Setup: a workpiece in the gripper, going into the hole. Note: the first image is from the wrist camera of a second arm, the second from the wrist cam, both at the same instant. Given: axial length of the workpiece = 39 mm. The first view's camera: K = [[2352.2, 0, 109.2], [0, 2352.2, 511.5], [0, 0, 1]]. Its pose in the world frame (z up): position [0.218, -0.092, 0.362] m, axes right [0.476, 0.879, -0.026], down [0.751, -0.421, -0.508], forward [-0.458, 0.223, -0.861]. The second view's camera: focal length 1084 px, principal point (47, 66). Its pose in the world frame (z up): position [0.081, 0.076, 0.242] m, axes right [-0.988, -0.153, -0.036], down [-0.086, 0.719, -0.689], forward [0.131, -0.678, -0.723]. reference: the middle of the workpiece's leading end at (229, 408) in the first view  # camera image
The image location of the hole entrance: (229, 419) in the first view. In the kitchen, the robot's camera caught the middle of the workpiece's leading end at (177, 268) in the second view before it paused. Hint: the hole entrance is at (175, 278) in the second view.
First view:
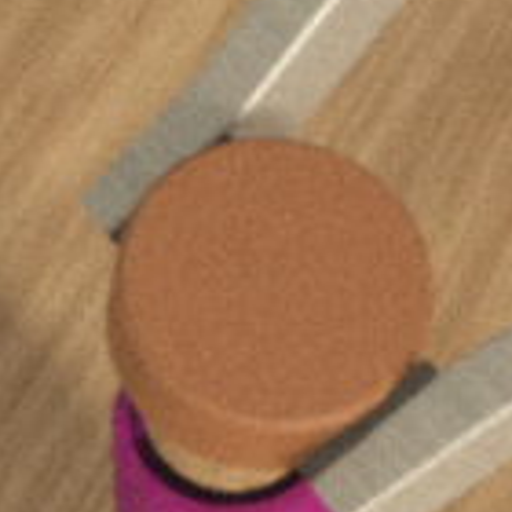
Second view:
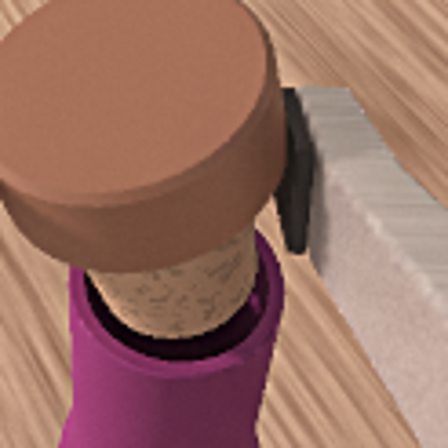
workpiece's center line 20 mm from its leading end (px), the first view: (252, 345)
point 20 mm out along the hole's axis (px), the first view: (232, 328)
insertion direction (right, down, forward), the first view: [0.03, 0.51, 0.86]
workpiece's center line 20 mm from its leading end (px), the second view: (148, 178)
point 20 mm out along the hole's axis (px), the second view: (183, 191)
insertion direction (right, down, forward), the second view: [0.04, 0.69, 0.72]
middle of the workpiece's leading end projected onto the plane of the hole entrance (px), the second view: (176, 278)
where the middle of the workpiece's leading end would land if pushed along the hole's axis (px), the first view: (229, 419)
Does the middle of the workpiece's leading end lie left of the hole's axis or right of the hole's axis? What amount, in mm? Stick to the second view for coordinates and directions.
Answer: 0 mm
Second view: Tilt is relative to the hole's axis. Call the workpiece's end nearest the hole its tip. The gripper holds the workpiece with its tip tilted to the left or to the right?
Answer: The tip is tilted to the right.
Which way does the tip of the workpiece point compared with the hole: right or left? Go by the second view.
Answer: Right
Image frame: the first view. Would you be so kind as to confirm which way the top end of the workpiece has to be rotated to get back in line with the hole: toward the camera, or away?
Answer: Away
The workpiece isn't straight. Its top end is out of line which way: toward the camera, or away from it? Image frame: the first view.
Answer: toward
